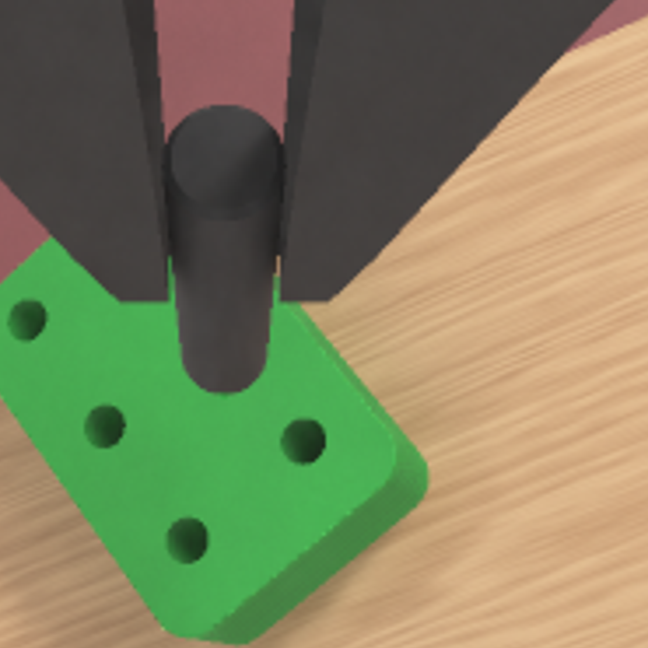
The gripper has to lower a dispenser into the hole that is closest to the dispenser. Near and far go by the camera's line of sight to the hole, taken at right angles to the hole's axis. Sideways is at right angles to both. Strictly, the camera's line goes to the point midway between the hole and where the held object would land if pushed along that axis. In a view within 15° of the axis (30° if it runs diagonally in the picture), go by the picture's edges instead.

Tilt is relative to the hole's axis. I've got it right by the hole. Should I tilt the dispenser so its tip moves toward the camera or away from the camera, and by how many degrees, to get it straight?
Tip toward the camera, 17°
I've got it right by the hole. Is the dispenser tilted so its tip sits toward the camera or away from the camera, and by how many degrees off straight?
Tip away from the camera, 17°
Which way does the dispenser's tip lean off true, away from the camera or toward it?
Away
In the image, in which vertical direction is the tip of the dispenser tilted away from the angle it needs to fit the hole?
Down
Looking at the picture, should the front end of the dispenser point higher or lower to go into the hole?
higher
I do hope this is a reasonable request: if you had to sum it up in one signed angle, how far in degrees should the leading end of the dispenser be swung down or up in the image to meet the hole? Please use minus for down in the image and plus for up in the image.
+13°
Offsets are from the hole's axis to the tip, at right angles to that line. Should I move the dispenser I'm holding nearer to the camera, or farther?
I should move it nearer.
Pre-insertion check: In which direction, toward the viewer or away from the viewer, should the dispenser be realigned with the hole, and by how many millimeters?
Toward the viewer, 2.8 mm
